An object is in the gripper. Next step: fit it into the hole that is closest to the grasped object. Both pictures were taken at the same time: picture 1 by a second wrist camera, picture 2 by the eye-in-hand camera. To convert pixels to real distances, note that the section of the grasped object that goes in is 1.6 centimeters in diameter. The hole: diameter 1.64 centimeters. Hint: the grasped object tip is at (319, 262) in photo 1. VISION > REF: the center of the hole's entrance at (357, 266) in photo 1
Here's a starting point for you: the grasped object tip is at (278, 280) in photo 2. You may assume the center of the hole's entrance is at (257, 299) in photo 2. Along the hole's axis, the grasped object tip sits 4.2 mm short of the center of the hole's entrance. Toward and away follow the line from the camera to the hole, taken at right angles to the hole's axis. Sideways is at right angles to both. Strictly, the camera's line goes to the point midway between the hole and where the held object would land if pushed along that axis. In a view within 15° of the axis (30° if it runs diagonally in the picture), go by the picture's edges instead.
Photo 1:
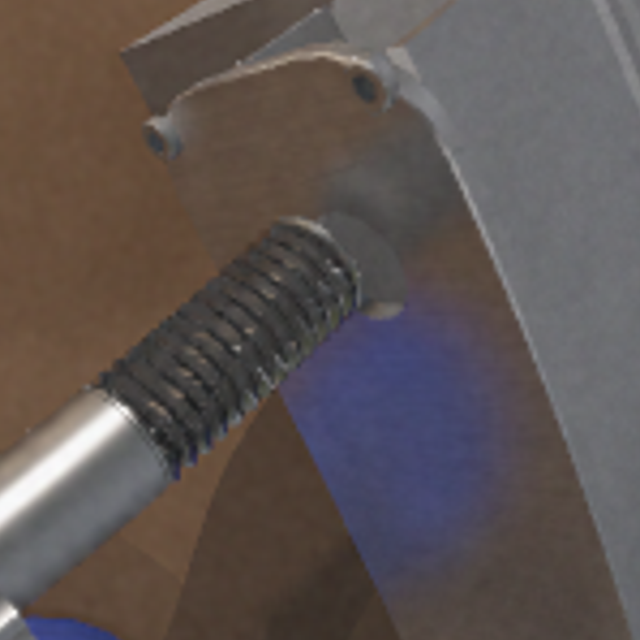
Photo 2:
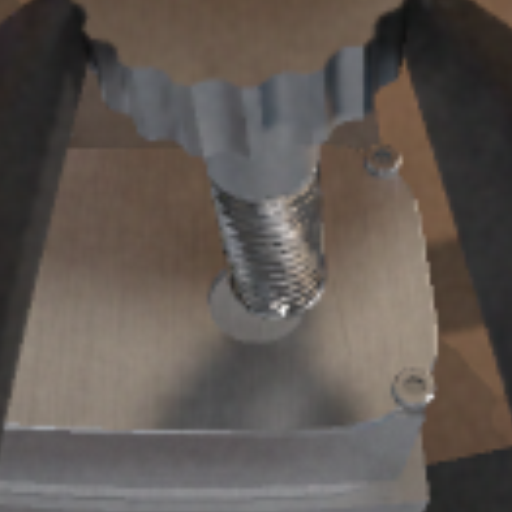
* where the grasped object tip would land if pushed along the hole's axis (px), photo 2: (277, 291)
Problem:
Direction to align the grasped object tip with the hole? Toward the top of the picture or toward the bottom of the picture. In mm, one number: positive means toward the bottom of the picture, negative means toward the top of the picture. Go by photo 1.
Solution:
3.7
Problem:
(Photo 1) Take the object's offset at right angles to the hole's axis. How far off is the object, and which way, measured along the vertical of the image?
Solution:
3.7 mm toward the top
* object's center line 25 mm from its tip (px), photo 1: (182, 388)
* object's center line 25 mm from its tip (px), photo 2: (267, 194)
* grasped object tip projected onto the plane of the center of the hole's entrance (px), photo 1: (339, 244)
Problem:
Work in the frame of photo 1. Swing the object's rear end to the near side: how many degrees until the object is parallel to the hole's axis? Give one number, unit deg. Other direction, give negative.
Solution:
4
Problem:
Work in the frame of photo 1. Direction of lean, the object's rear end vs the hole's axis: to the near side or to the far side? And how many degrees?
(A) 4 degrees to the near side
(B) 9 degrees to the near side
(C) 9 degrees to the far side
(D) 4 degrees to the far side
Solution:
D
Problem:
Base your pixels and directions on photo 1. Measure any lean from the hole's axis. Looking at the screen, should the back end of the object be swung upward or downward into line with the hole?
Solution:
upward
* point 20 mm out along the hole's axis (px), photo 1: (254, 358)
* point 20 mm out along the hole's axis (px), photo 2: (255, 240)
